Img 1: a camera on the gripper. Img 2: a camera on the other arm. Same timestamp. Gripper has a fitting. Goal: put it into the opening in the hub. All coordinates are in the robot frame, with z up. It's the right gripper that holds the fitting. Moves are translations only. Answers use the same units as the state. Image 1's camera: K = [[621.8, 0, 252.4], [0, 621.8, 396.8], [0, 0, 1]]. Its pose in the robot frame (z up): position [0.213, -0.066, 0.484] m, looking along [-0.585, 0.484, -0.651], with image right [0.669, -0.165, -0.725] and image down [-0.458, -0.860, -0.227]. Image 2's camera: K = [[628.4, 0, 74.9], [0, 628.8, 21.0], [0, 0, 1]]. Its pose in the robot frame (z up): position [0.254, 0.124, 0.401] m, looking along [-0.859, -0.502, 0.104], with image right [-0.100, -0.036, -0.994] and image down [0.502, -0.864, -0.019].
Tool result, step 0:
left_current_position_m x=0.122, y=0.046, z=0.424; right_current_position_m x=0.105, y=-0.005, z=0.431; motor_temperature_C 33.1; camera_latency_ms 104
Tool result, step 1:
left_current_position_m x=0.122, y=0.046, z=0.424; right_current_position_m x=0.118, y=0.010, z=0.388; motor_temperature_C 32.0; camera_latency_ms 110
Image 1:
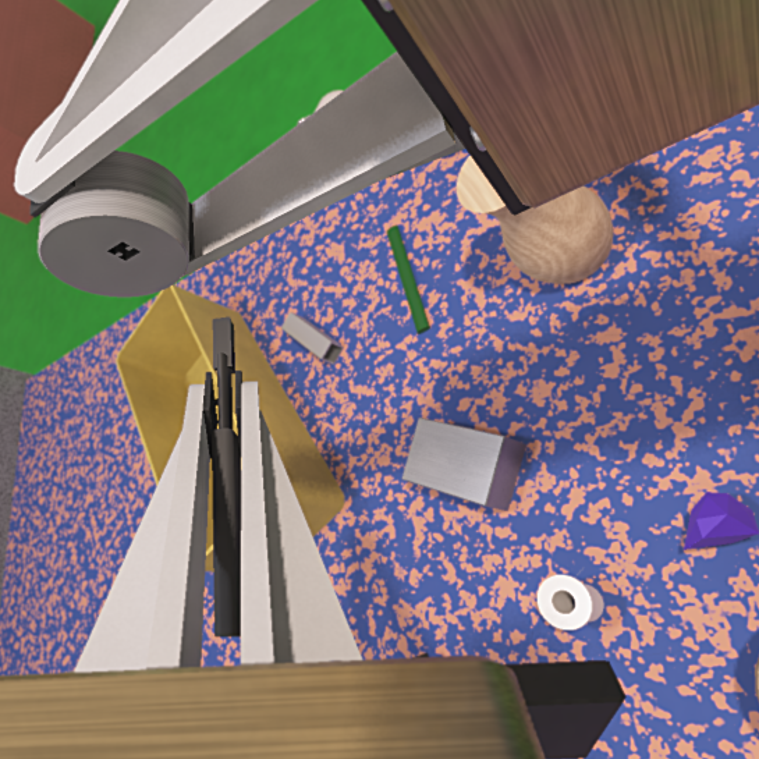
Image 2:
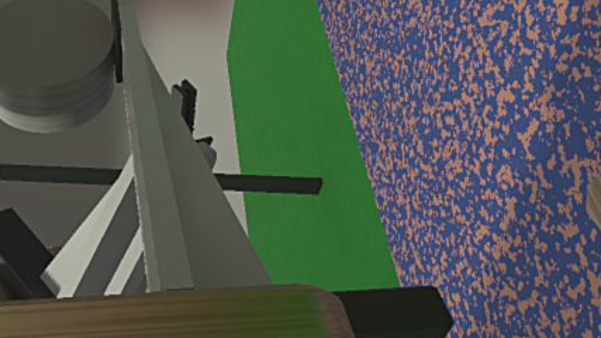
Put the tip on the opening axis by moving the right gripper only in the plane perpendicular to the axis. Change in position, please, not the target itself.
x=0.006, y=-0.002, z=0.034
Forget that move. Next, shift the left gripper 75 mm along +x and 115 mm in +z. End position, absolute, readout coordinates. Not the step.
x=0.197, y=0.046, z=0.539
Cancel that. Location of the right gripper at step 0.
x=0.105, y=-0.005, z=0.431
